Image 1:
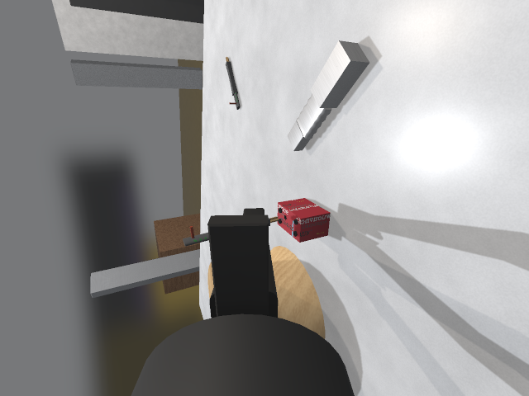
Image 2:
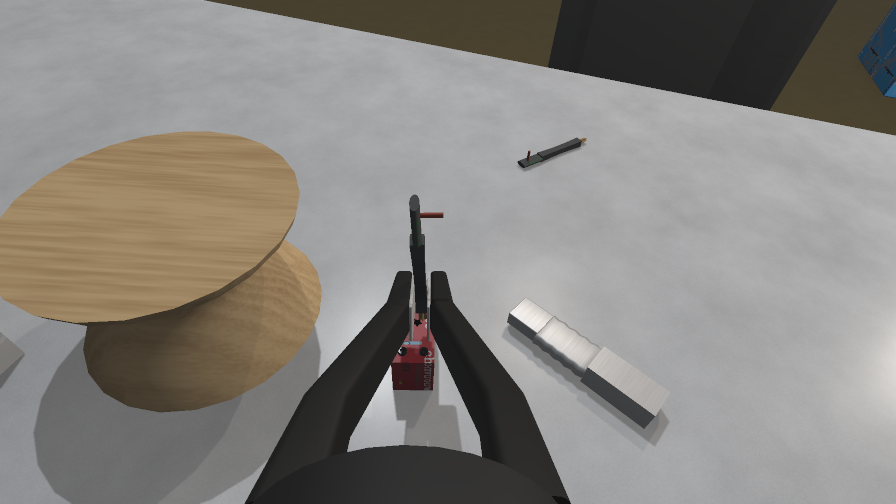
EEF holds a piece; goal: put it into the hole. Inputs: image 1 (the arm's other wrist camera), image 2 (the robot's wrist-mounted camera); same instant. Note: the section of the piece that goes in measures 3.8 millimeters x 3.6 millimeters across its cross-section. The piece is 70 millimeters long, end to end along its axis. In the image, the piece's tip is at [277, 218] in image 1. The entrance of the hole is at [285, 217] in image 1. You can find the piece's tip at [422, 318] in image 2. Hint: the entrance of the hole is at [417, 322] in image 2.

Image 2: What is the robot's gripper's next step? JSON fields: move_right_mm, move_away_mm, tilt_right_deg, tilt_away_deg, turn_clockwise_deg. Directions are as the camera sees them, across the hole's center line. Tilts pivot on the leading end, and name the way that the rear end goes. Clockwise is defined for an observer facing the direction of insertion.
{"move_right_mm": -2.6, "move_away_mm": 3.9, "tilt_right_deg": 3, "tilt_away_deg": 0, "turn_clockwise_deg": 0}
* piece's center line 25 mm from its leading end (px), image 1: [247, 226]
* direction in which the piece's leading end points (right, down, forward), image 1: [0.89, -0.20, 0.41]
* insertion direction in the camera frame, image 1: [0.89, -0.15, 0.43]
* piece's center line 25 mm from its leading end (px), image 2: [420, 283]
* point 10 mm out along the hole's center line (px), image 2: [417, 310]
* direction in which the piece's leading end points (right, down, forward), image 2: [0.00, 0.68, 0.73]
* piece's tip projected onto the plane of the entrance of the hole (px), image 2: [422, 329]
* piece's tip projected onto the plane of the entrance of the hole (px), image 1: [288, 216]
